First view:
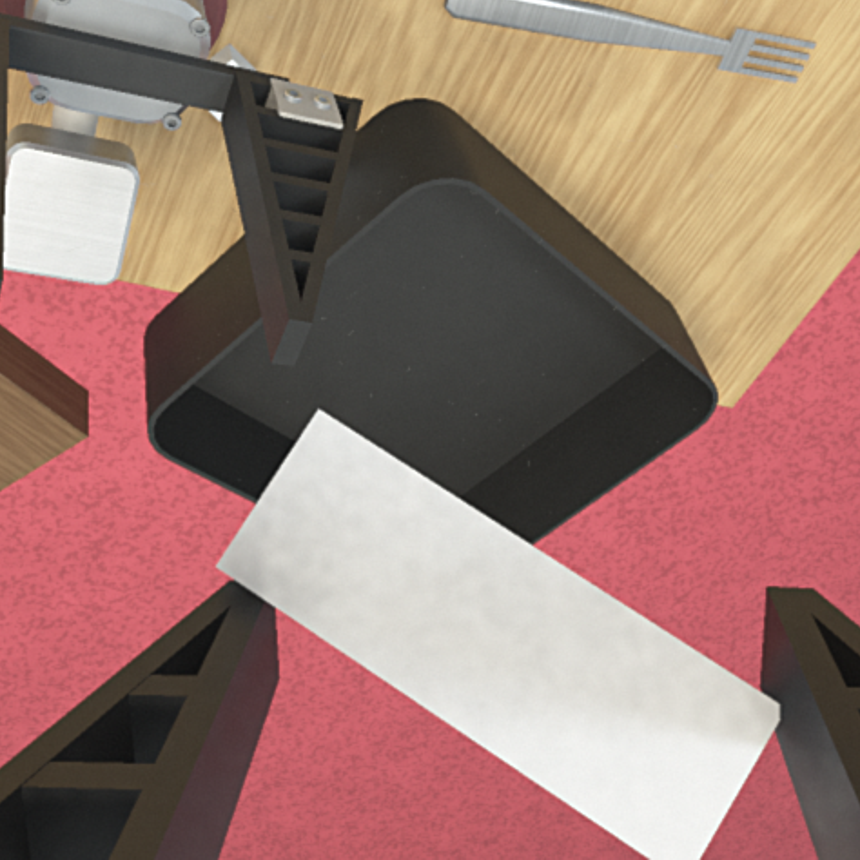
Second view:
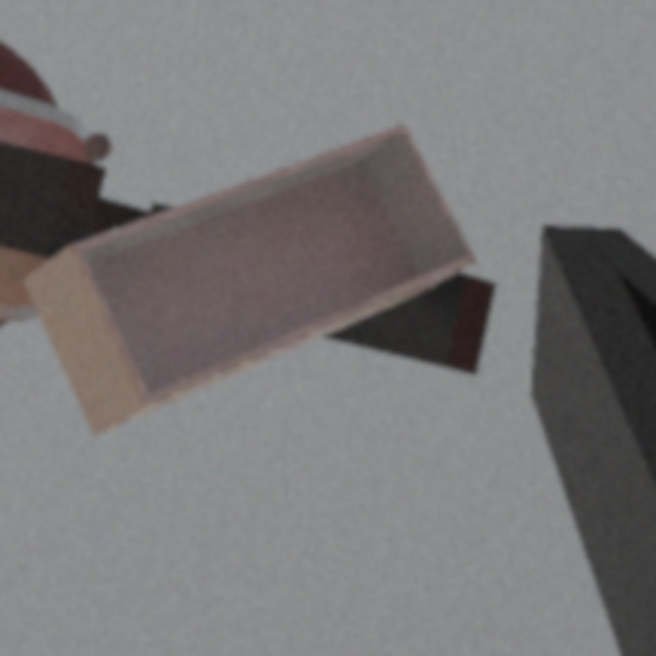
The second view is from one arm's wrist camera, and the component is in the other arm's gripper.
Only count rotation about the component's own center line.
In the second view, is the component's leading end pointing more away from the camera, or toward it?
toward

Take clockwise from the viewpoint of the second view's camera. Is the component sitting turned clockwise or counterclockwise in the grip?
counterclockwise

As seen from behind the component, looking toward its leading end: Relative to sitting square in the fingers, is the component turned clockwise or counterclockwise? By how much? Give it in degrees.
clockwise, 32°

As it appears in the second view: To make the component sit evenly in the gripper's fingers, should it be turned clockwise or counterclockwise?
clockwise
